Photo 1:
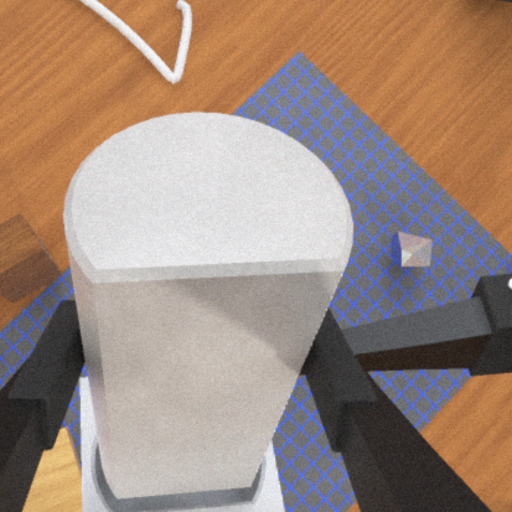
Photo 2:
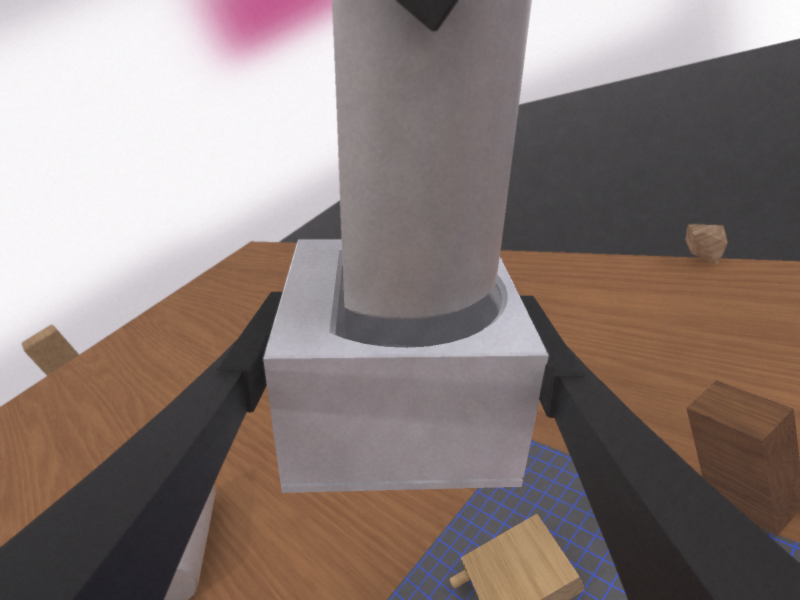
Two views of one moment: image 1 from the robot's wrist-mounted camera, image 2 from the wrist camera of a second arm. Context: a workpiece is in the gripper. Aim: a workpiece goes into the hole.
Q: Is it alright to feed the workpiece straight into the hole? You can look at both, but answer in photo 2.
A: Yes. It's lined up and straight, so slide it straight in.
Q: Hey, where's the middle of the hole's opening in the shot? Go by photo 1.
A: (179, 455)
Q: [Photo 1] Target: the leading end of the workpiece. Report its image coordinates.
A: (180, 450)
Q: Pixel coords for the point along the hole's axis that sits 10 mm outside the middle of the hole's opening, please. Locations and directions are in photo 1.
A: (181, 440)
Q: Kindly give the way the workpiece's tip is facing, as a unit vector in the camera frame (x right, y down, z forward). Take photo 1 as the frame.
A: [-0.07, 0.53, 0.84]
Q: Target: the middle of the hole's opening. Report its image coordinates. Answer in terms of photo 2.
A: (400, 285)
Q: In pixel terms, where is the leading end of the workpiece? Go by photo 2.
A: (401, 272)
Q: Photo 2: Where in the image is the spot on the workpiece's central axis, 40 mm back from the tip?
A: (406, 63)
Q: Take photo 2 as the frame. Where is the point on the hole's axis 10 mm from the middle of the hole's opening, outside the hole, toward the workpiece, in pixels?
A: (402, 242)
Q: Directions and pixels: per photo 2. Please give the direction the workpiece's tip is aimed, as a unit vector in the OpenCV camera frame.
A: [-0.02, 0.86, 0.51]
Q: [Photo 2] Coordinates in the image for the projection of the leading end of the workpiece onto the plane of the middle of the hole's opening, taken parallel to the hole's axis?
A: (401, 285)
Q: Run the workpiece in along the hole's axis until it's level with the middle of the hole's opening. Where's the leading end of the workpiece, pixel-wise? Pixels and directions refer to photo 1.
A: (179, 455)
